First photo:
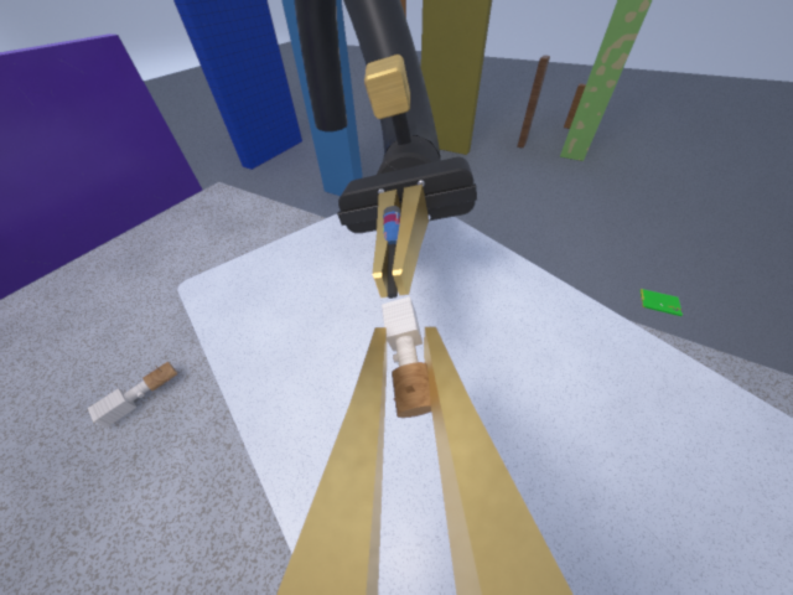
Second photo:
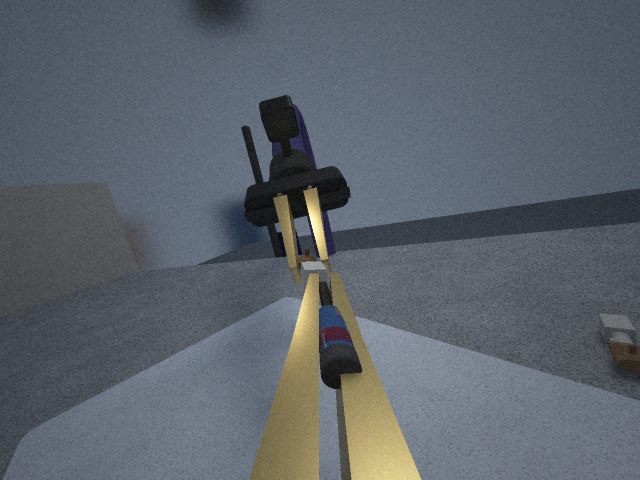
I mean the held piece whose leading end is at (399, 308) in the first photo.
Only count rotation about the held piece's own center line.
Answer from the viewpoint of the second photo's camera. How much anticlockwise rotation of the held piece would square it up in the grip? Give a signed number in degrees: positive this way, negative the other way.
15
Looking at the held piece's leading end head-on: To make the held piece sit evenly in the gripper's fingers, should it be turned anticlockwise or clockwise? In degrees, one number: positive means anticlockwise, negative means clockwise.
15
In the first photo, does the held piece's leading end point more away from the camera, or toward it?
away
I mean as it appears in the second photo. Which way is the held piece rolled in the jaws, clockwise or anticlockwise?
clockwise
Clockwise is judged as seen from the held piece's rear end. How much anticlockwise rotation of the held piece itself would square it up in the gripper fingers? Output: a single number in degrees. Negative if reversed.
-15
